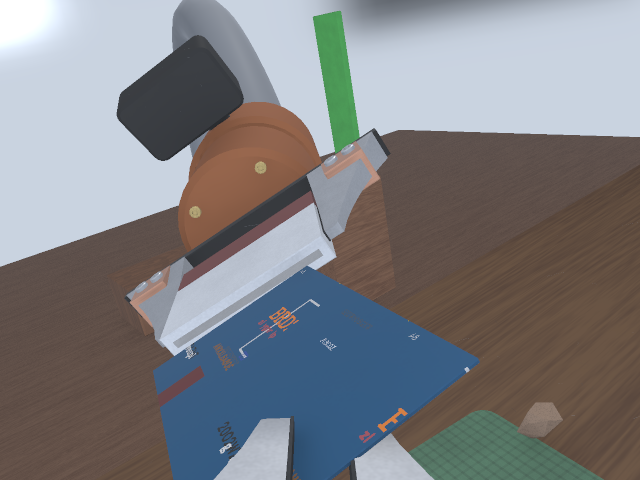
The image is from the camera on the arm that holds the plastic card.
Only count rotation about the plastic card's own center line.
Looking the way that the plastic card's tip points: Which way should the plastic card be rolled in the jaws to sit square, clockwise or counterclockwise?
Clockwise
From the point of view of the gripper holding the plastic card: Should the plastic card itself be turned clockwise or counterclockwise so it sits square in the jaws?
Clockwise
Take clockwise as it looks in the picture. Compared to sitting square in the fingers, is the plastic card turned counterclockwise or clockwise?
Counterclockwise
